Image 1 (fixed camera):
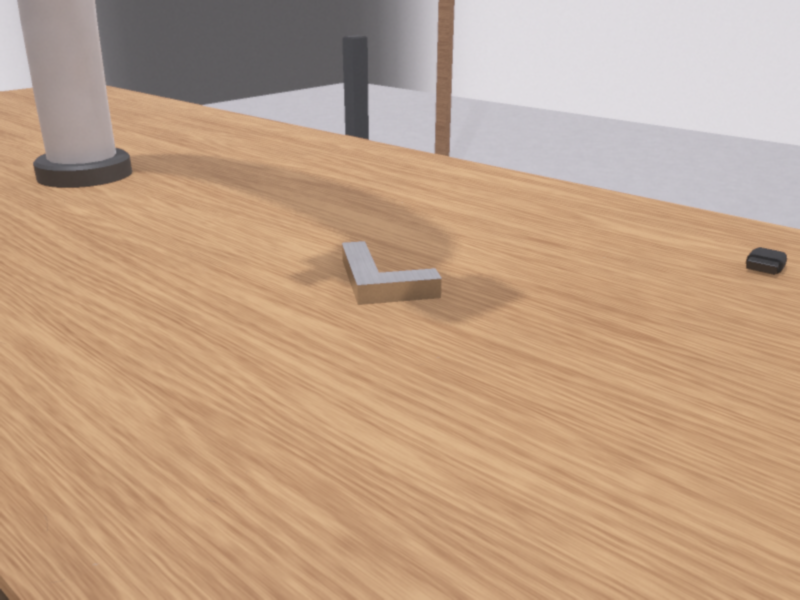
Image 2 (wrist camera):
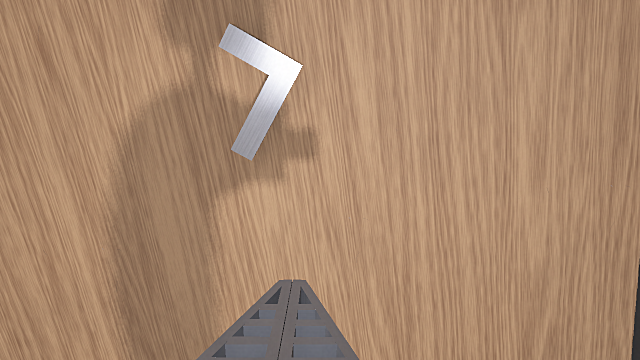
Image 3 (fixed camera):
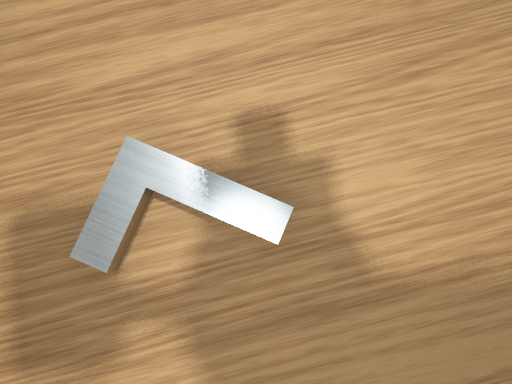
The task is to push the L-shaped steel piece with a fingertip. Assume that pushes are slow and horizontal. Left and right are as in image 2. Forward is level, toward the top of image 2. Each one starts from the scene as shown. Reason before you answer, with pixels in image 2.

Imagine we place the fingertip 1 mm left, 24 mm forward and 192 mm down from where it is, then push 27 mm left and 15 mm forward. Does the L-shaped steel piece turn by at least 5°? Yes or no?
Center of mass: (261, 88)
Path: (309, 115) to (271, 93)
The line of the push goes through the center of mass.
That leaves almost no lever to turn it.
Answer: No

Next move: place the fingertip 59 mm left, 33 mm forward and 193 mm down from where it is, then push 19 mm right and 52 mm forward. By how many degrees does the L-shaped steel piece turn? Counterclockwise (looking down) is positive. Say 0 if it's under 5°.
Center of mass: (261, 88)
Path: (227, 102) to (251, 24)
Looking along the push, its line passes 20 mm left of the center of mass.
Pushing on the left turns it clockwise.
Answer: -27

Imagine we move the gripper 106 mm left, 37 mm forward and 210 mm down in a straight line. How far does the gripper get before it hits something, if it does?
Path of the gripper's tip: (292, 291) to (168, 92)
Height above the table: 198 mm to -13 mm
After 225 mm, a finger hits the table at (176, 92).
Answer: About 225 mm

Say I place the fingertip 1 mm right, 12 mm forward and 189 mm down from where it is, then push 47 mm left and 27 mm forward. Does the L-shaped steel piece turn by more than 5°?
Center of mass: (261, 88)
Path: (312, 133) to (243, 94)
Looking along the push, its line passes 10 mm left of the center of mass.
Pushing on the left turns it clockwise.
Answer: Yes
